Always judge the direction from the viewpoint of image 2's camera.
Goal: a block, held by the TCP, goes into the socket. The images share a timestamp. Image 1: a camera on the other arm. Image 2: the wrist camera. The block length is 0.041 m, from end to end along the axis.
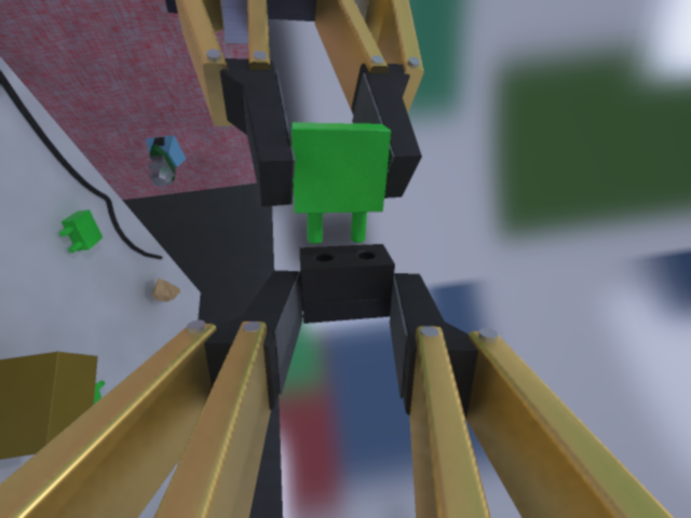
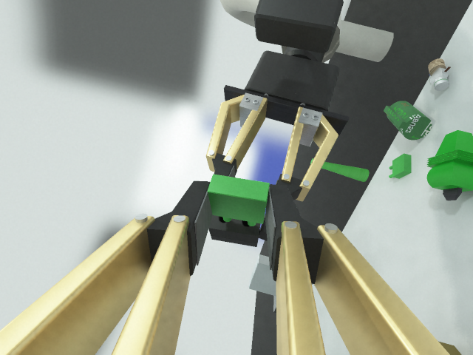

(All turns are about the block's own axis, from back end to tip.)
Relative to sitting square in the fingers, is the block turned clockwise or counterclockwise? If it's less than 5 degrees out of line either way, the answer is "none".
clockwise
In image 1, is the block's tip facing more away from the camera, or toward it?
away
